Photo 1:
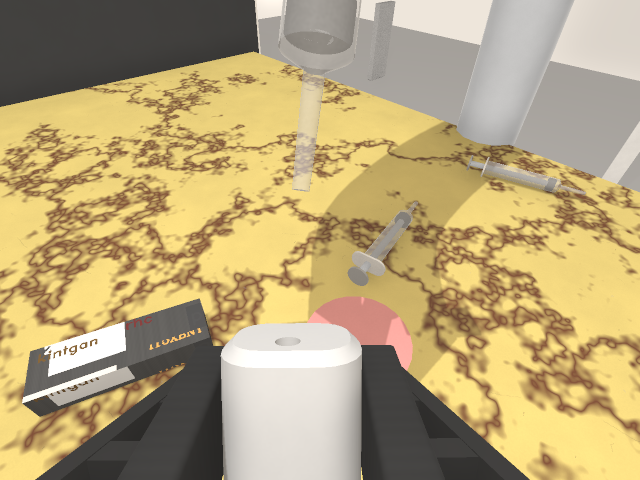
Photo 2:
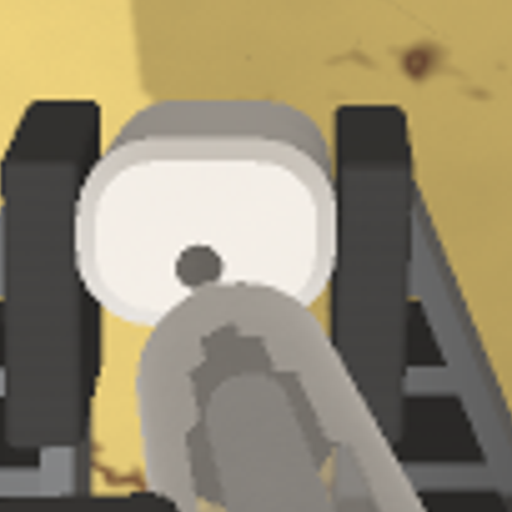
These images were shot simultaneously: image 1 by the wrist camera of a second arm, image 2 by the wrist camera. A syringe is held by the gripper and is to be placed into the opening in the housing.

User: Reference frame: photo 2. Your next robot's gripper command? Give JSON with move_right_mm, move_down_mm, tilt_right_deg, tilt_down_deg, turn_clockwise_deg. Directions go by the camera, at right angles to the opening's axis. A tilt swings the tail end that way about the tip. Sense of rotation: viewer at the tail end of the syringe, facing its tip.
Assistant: {"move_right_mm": -2.4, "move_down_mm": 3.0, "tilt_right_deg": -7, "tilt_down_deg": 0, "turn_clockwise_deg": 0}
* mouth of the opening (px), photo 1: (287, 341)
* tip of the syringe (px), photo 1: (300, 190)
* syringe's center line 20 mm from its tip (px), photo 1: (314, 74)
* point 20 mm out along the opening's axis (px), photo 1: (286, 225)
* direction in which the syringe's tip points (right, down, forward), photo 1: [-0.12, 0.99, 0.06]
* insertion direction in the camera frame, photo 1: [0.00, 1.00, 0.07]
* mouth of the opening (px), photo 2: (199, 267)
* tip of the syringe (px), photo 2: (210, 300)
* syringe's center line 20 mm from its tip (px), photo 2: (231, 364)
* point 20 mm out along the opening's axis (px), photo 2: (185, 319)
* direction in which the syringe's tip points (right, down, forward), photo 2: [-0.26, -0.06, 0.96]
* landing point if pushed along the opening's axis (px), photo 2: (224, 235)
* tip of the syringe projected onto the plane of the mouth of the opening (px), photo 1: (301, 335)

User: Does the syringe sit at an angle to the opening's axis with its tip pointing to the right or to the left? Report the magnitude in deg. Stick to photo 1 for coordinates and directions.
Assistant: 7° left
